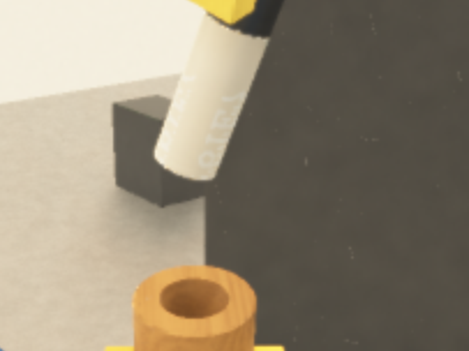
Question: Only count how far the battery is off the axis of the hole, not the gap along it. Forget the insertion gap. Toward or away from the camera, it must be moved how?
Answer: Toward the camera
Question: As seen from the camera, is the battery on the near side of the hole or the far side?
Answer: far
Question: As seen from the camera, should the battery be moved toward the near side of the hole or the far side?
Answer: near
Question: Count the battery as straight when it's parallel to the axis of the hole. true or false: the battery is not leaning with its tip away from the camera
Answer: true
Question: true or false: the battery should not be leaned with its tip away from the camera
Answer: false
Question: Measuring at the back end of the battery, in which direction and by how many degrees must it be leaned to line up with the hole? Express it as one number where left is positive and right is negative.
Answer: +20°
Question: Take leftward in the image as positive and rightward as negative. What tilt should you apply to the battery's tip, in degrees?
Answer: -20°
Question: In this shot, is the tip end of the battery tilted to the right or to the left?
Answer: It's tilted to the left.
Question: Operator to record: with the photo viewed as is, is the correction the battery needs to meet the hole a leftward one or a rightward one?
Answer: Rightward
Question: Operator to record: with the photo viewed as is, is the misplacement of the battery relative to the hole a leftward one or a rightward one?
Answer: Leftward
